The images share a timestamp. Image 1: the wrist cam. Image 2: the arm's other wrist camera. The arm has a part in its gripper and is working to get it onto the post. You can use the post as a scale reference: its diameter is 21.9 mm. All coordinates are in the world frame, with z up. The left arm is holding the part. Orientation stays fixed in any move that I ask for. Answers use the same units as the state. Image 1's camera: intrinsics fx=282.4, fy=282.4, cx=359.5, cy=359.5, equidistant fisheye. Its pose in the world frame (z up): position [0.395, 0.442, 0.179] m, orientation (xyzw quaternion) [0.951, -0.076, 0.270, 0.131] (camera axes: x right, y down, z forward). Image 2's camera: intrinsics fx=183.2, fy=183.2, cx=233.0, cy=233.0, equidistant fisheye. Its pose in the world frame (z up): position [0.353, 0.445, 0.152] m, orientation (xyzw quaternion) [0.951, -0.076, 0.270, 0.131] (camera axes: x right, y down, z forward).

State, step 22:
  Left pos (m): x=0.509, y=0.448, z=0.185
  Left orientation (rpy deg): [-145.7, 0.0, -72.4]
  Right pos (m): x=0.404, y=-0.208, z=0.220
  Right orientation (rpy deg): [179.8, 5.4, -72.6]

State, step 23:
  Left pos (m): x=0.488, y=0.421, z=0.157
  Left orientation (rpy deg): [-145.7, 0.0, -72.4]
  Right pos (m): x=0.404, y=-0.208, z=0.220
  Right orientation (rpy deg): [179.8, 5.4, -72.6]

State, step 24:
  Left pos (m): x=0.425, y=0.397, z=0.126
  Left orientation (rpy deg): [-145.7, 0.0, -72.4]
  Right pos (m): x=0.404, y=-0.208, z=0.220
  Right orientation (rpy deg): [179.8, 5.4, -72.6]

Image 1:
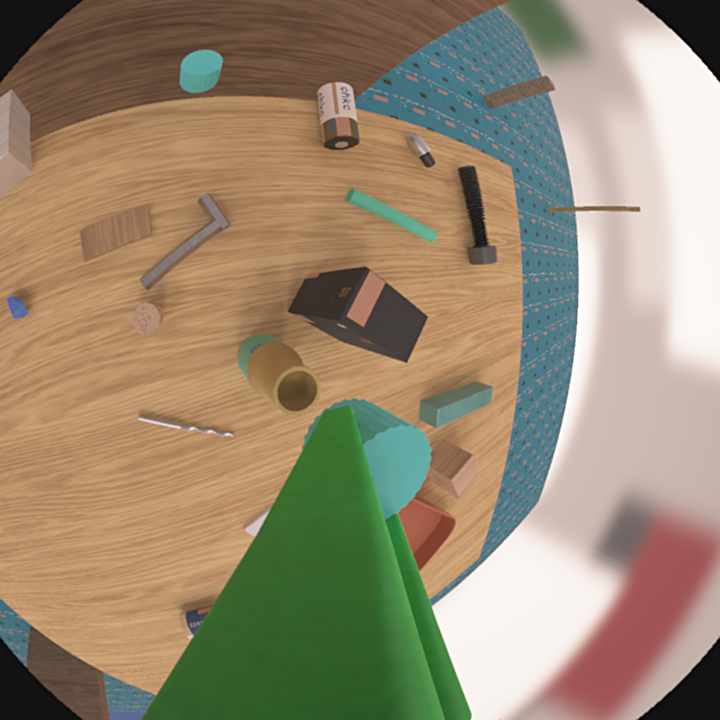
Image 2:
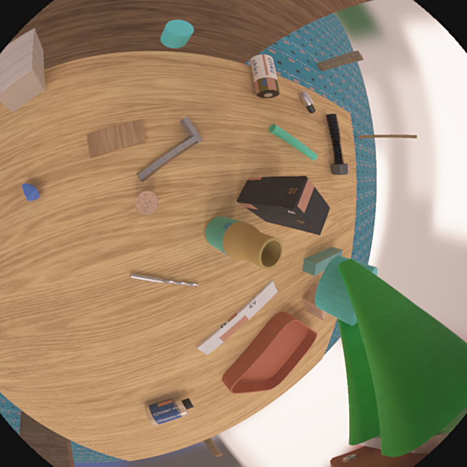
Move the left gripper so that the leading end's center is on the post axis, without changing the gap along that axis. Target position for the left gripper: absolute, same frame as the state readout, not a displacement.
x=0.427, y=0.398, z=0.126
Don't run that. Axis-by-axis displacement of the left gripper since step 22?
x=-0.084, y=-0.051, z=-0.059
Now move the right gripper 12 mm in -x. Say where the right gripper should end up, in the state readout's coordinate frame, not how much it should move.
x=0.392, y=-0.208, z=0.220
